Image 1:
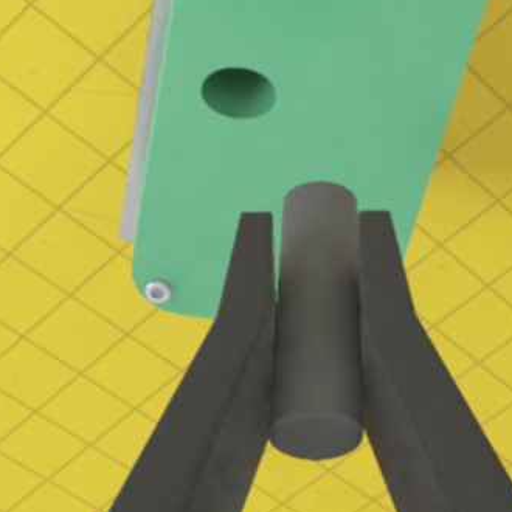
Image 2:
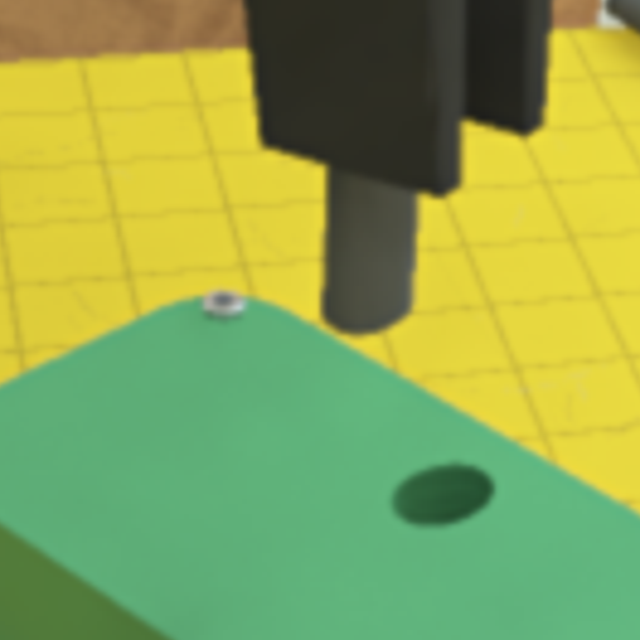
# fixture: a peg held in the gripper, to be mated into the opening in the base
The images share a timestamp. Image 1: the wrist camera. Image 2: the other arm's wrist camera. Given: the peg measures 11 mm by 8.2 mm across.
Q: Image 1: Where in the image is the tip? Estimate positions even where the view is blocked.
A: (320, 201)

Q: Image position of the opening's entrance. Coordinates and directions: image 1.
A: (238, 93)

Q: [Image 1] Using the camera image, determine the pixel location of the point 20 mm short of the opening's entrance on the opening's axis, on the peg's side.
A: (238, 158)

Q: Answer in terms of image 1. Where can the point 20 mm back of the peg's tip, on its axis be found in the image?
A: (318, 284)

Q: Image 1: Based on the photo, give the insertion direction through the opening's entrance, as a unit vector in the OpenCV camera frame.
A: [-0.07, -0.58, 0.81]

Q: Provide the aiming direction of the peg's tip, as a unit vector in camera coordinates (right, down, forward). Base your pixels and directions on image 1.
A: [-0.01, -0.57, 0.82]

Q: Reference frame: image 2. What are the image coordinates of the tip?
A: (367, 313)

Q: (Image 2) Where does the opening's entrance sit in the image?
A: (443, 494)

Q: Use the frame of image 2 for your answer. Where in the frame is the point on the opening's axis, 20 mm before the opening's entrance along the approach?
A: (446, 343)

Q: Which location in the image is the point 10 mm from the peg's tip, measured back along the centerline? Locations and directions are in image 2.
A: (371, 225)

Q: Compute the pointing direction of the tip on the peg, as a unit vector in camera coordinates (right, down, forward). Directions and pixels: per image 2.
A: [-0.15, 0.83, 0.53]

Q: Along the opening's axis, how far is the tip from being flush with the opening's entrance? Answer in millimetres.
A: 30 mm

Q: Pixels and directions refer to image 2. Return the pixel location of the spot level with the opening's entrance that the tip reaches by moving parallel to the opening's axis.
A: (366, 547)

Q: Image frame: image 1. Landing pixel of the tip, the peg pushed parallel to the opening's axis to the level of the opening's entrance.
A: (311, 101)

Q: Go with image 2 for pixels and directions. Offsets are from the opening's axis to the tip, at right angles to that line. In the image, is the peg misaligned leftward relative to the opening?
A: Yes

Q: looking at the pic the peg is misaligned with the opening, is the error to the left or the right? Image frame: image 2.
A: to the left

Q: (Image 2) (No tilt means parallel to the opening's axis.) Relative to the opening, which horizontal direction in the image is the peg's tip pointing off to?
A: Left

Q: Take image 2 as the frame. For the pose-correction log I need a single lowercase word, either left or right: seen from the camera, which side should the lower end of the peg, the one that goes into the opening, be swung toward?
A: right

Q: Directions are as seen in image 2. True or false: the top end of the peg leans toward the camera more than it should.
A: False

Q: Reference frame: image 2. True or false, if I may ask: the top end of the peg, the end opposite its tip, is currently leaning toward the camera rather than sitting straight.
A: False

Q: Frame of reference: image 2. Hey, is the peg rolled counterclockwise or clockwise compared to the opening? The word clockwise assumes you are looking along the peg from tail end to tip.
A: Counterclockwise

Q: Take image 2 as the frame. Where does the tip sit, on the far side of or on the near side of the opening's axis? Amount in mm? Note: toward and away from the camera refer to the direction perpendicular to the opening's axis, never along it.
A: 9 mm to the near side

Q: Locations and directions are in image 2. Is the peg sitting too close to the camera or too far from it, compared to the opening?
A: Too close
